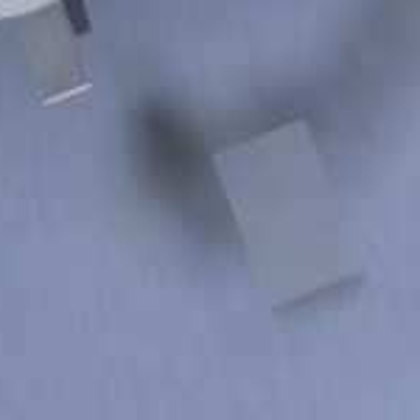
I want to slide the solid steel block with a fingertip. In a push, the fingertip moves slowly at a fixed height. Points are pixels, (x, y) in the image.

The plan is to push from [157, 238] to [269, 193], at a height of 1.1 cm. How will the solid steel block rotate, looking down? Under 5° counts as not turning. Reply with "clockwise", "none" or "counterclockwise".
clockwise
